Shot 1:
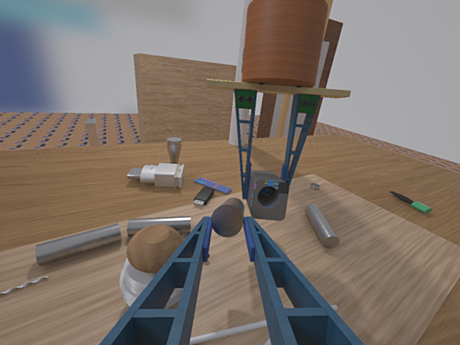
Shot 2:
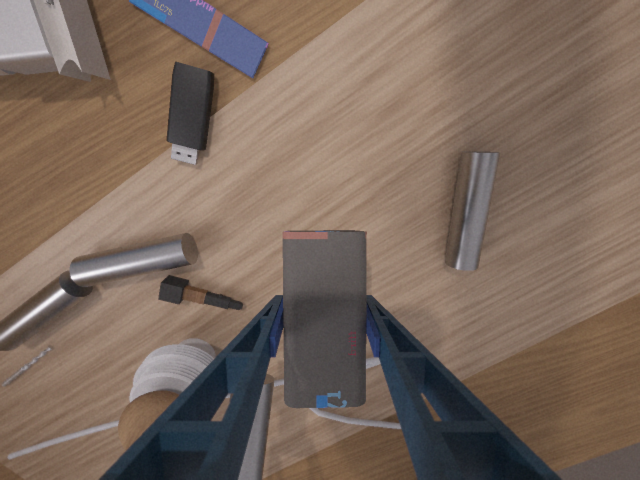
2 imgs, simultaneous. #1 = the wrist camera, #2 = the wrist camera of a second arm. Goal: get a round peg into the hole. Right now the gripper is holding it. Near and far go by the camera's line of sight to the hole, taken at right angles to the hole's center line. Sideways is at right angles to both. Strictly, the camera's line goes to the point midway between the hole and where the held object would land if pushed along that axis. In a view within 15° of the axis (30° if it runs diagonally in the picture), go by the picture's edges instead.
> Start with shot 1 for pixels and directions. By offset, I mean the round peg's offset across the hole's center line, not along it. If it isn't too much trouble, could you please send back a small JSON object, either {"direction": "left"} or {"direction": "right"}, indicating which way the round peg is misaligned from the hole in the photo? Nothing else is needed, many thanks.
{"direction": "left"}

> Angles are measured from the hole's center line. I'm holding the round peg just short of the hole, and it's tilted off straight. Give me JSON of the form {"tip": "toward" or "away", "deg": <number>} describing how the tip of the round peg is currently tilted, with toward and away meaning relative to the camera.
{"tip": "away", "deg": 13}

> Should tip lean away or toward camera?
toward
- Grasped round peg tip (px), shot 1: [233, 208]
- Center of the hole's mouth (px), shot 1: [268, 197]
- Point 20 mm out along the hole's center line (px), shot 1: [273, 203]
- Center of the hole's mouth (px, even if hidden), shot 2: [320, 386]
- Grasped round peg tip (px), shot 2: [254, 377]
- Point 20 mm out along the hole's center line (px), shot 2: [321, 429]
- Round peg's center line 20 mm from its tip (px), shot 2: [248, 422]
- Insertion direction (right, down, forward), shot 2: [0.00, -1.00, -0.05]
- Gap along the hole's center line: 2.5 mm
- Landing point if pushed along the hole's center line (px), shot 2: [253, 372]
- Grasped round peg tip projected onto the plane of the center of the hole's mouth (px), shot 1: [233, 207]

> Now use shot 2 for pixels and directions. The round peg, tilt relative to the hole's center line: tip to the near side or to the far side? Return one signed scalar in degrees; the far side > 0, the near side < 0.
11

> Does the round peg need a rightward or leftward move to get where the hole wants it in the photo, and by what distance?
Rightward, 30.9 mm

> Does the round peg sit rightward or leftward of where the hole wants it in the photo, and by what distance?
Leftward, 30.9 mm
